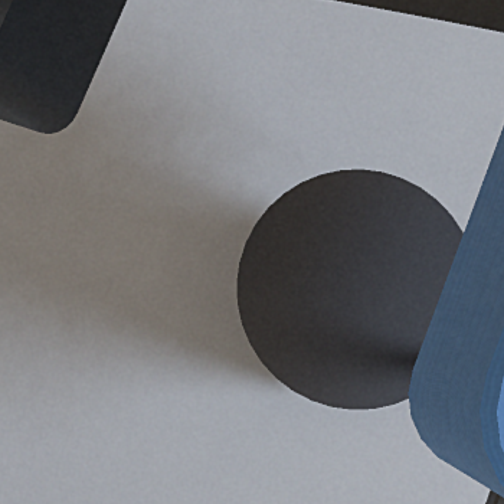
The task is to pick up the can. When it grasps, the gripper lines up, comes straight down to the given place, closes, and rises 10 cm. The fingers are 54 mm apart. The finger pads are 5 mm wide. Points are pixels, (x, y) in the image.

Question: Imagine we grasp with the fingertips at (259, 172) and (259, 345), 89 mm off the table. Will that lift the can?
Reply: No.
